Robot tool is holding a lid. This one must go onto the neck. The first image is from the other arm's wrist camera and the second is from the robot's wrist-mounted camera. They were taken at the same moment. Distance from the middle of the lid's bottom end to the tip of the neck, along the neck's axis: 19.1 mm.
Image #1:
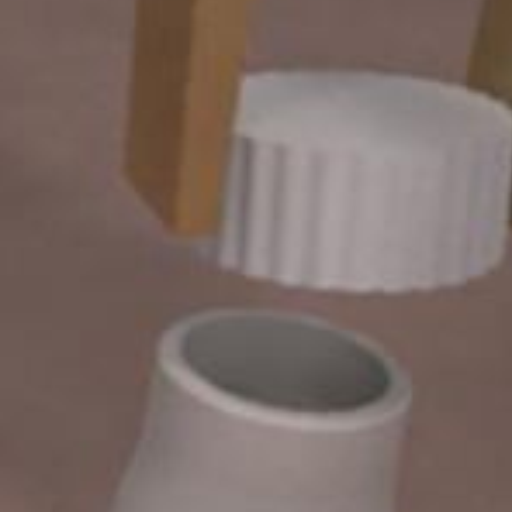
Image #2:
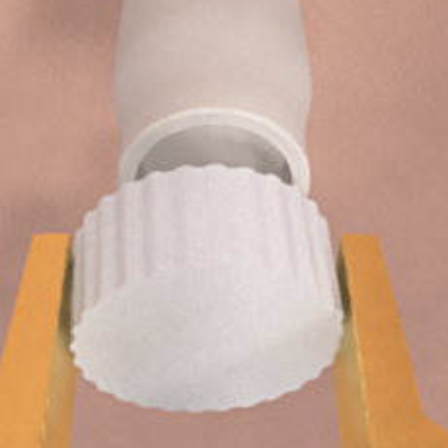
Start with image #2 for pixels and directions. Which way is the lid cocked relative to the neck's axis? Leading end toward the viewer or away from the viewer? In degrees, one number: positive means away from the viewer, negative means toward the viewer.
-6.2

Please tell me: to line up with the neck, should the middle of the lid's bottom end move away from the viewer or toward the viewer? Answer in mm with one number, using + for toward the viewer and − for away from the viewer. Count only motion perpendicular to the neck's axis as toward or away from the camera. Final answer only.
-4.0

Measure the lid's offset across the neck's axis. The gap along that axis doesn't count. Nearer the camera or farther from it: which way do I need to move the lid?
Farther from it.

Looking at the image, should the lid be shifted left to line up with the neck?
No

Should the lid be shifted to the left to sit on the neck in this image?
No

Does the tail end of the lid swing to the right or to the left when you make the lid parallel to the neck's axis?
Left
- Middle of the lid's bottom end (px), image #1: [339, 238]
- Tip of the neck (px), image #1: [284, 362]
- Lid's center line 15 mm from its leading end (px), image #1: [348, 118]
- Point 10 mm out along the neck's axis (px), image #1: [297, 291]
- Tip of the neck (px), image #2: [213, 186]
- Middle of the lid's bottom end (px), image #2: [201, 253]
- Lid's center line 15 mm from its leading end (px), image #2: [208, 339]
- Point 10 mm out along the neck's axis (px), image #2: [214, 229]
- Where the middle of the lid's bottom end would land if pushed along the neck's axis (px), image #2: [201, 168]
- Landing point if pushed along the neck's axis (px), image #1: [311, 377]

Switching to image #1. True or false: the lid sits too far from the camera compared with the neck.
False

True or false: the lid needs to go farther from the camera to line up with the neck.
True
